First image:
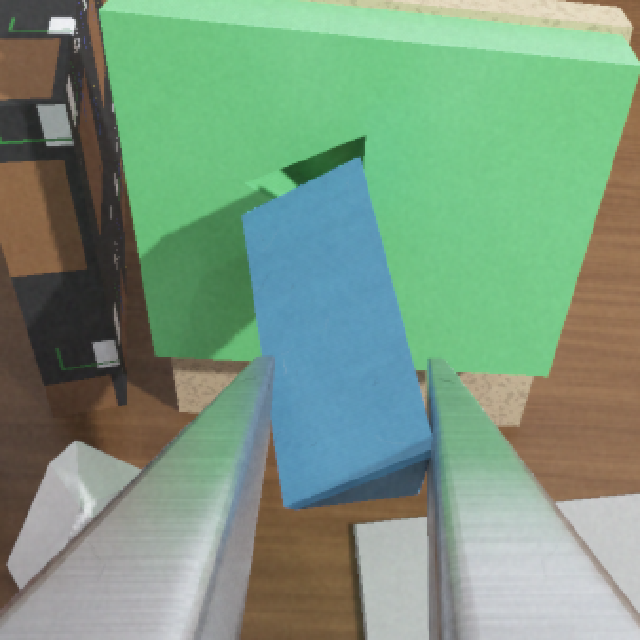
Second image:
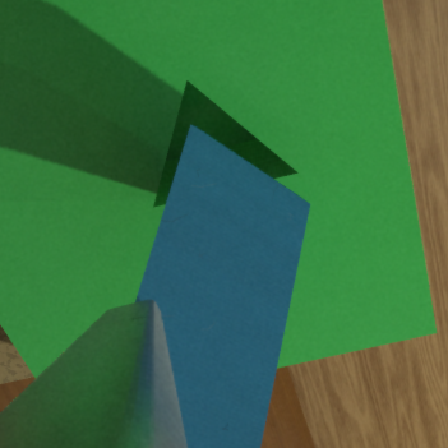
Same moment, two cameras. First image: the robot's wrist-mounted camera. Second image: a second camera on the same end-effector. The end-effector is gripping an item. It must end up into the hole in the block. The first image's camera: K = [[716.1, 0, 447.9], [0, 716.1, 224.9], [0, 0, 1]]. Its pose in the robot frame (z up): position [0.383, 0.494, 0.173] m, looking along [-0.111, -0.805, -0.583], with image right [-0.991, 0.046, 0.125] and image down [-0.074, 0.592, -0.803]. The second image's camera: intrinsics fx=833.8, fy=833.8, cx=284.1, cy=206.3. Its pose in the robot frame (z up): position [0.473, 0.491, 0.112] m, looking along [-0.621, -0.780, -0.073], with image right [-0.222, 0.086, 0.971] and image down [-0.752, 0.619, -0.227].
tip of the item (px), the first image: (320, 199)
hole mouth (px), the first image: (323, 189)
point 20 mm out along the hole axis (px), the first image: (312, 250)
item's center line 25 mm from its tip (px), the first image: (344, 313)
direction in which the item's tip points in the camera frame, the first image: [-0.26, -0.82, 0.50]
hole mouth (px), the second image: (213, 156)
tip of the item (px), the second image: (226, 176)
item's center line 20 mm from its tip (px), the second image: (197, 281)
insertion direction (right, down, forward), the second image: [-0.09, -0.62, 0.78]
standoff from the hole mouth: 0.7 cm
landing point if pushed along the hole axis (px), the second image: (225, 153)
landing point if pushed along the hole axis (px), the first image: (323, 181)

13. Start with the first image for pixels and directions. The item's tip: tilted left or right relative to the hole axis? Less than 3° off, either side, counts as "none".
left

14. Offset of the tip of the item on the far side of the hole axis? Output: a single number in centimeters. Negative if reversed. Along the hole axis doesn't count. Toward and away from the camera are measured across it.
-0.2

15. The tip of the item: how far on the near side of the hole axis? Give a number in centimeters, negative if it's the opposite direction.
+0.2

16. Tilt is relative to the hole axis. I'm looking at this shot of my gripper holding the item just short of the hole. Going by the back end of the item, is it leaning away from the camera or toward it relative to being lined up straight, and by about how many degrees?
Away from the camera, 18.4°

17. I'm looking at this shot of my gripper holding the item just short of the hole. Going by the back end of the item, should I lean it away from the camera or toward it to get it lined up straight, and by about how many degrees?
Toward the camera, 18.4°

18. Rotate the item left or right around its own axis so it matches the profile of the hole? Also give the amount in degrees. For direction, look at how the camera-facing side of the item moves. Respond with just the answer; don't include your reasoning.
3.7° right

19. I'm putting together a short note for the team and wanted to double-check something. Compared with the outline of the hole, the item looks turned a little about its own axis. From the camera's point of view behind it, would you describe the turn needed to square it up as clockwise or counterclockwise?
Clockwise

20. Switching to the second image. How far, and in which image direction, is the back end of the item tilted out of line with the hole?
15.2° to the left

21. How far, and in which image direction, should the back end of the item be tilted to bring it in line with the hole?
15.2° to the right
